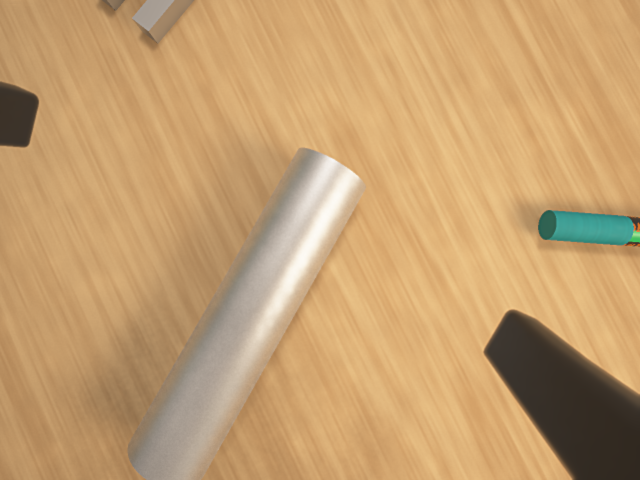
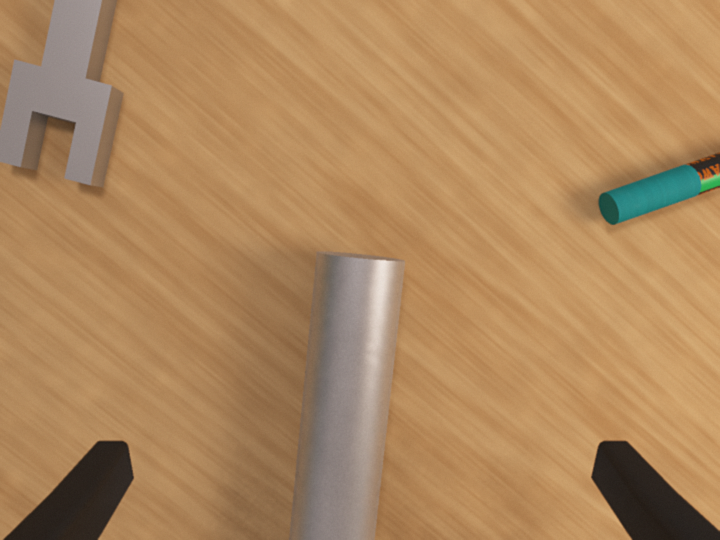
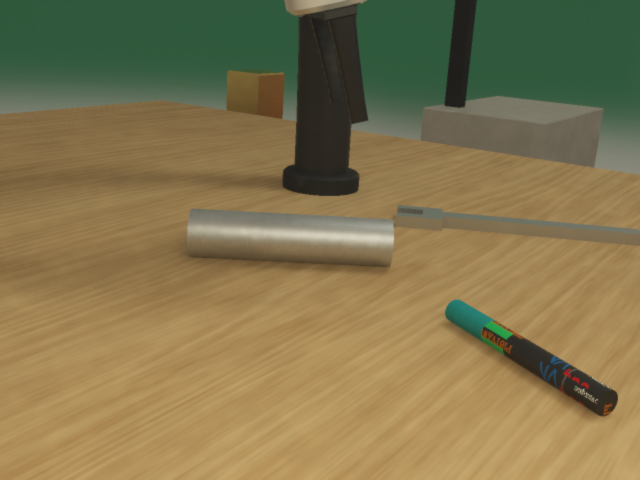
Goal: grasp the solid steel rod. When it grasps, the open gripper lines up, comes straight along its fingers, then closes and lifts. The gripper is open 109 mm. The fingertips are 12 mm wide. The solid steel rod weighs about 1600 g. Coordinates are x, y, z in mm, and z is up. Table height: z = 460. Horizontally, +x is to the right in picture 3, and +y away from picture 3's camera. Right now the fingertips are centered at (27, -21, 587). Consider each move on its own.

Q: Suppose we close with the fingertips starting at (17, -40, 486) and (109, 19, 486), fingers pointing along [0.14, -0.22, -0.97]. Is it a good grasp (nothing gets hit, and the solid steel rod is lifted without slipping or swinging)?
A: No.

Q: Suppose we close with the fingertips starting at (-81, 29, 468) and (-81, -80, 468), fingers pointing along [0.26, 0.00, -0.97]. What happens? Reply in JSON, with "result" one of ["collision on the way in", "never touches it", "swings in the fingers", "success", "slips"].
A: {"result": "swings in the fingers"}
